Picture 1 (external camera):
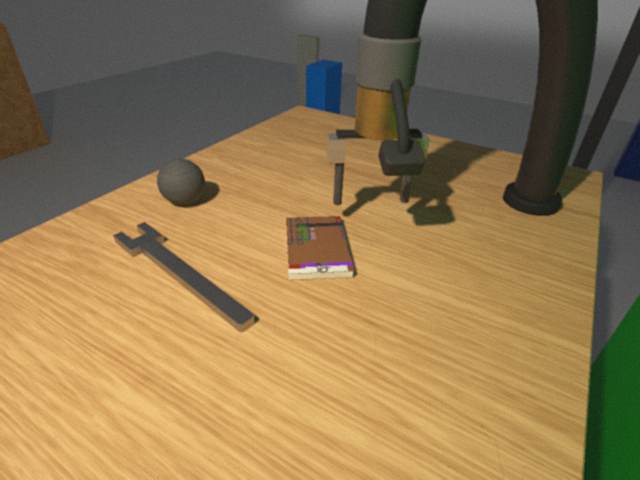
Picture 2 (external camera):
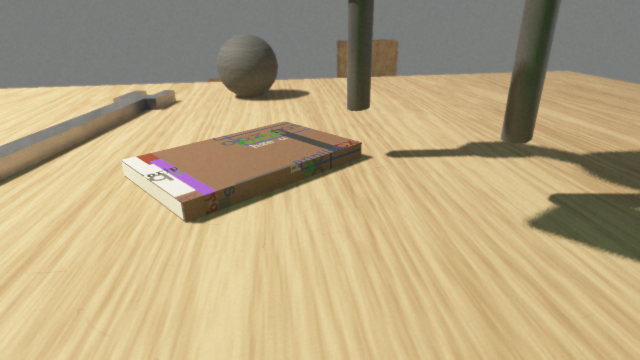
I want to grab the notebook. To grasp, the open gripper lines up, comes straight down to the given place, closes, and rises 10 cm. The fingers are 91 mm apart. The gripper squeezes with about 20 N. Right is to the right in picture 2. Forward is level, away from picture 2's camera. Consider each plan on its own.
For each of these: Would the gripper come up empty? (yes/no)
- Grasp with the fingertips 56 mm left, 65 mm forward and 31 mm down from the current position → yes
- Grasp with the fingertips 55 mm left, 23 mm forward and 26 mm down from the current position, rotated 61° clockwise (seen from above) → yes
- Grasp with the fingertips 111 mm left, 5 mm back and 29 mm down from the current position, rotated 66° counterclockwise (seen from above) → yes
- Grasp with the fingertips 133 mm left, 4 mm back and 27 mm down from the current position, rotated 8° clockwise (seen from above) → no
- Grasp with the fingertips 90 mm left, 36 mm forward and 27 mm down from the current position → no
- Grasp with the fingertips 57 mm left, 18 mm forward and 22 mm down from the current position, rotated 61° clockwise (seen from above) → yes
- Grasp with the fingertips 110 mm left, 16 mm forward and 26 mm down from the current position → no
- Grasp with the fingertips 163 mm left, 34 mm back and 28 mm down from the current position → yes
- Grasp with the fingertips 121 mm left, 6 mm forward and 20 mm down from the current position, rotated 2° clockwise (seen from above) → yes
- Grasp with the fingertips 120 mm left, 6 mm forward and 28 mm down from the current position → no
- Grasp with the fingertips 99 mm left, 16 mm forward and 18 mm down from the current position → yes
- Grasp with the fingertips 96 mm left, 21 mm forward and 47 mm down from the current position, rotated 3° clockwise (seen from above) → yes
